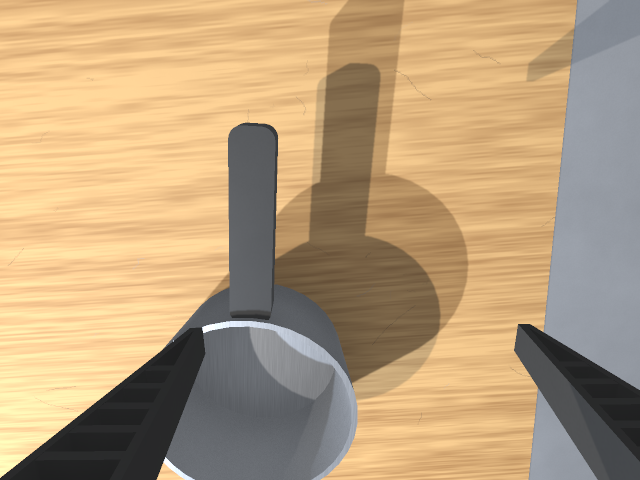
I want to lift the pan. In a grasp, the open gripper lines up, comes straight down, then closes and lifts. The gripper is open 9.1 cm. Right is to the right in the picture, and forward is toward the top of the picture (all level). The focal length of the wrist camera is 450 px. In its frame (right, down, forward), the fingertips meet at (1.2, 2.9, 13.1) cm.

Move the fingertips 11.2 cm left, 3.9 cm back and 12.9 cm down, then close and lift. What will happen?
A finger hits the pan on the way in.

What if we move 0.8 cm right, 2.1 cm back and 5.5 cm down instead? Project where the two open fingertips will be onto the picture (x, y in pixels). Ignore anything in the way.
(259, 313) and (474, 310)

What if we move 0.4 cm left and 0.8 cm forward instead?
(187, 315) and (506, 311)

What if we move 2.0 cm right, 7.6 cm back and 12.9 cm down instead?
(297, 333) and (444, 331)

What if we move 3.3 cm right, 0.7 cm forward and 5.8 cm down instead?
(318, 248) and (541, 246)

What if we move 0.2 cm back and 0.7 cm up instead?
(197, 361) and (525, 358)

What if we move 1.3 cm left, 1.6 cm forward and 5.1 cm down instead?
(199, 233) and (435, 230)

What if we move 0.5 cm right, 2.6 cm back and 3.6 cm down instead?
(246, 348) and (480, 345)
